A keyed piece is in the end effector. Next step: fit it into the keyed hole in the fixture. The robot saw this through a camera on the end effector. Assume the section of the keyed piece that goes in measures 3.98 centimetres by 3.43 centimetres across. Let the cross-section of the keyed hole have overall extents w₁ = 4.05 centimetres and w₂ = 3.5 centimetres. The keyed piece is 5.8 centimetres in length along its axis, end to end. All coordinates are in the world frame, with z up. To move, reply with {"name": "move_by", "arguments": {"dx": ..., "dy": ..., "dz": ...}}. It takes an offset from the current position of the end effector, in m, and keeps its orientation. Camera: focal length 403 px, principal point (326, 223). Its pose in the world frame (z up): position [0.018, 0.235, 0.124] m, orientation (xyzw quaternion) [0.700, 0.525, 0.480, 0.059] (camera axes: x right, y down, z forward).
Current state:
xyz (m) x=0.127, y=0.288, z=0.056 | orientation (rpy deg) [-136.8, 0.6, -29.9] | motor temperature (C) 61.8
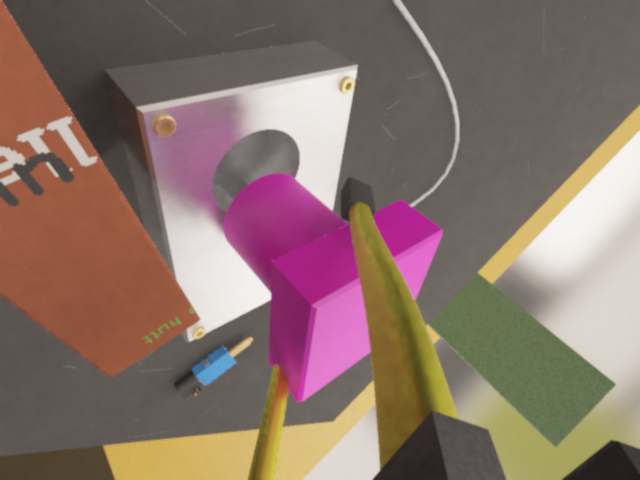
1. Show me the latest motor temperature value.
61.8 C

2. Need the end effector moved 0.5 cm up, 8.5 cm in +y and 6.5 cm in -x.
{"name": "move_by", "arguments": {"dx": -0.065, "dy": 0.085, "dz": 0.005}}

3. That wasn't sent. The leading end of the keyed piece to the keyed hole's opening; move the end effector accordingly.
{"name": "move_by", "arguments": {"dx": -0.016, "dy": 0.001, "dz": -0.001}}
